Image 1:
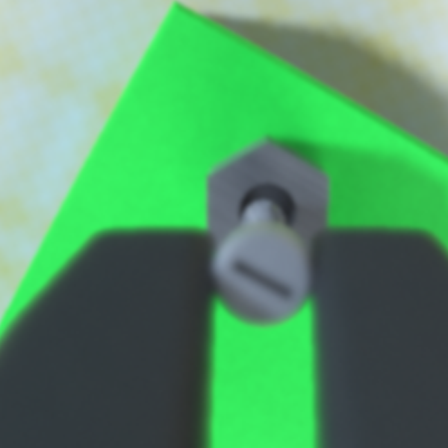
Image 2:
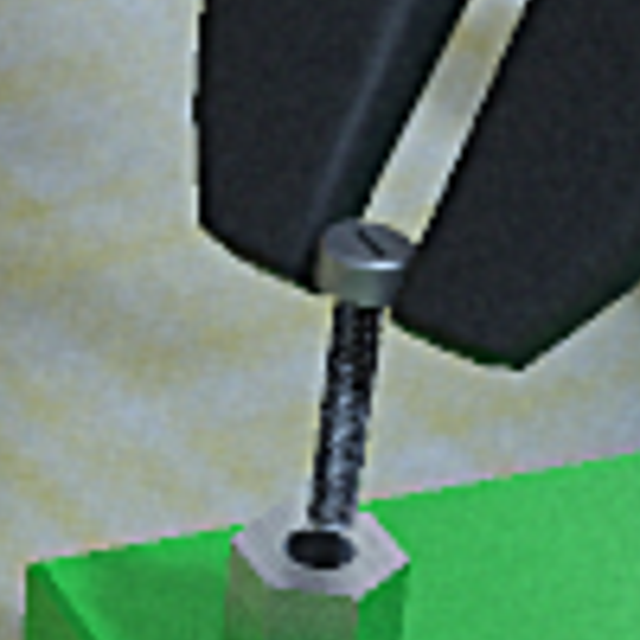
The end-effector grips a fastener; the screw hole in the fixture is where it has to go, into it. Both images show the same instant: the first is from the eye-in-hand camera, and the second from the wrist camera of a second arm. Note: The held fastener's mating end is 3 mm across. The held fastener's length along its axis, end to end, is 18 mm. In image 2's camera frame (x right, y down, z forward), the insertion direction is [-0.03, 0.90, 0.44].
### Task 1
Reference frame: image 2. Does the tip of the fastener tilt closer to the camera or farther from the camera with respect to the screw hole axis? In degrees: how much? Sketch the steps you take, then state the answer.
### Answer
If it were straight, the fastener would be seen about 57° from end-on
It's seen about 60° from end-on
Its back end leans 60 - 57 = 3° farther from the camera, so its tip points closer to the camera
Answer: 3° closer
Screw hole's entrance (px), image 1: [267, 212]
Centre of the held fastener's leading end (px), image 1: [263, 220]
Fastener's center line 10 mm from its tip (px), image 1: [263, 248]
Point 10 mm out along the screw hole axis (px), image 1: [268, 229]
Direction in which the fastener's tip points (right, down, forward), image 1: [-0.01, -0.25, 0.97]
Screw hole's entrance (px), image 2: [319, 548]
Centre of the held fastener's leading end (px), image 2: [330, 520]
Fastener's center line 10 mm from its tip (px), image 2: [350, 371]
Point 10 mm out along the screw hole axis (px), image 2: [333, 404]
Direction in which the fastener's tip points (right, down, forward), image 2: [-0.07, 0.91, 0.40]
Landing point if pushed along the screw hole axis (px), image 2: [328, 548]
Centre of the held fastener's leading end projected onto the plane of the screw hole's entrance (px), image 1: [263, 217]
